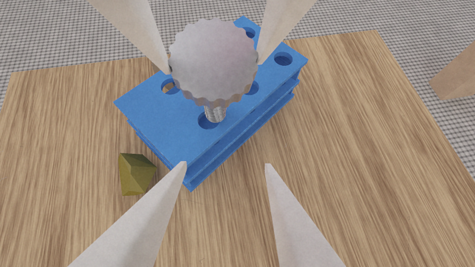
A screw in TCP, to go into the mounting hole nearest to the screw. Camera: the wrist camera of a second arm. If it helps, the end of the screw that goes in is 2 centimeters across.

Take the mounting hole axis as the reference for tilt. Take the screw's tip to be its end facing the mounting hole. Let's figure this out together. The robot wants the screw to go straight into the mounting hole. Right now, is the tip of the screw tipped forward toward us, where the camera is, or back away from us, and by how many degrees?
Back away from us, 17 degrees.
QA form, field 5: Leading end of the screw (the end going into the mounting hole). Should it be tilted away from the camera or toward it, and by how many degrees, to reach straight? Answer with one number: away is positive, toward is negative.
-17°
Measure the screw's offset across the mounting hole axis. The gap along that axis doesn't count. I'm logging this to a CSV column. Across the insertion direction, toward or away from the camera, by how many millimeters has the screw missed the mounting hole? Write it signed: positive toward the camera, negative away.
-5
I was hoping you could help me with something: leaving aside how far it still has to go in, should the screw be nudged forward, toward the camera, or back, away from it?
forward
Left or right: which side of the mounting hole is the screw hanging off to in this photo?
right
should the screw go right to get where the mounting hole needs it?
no
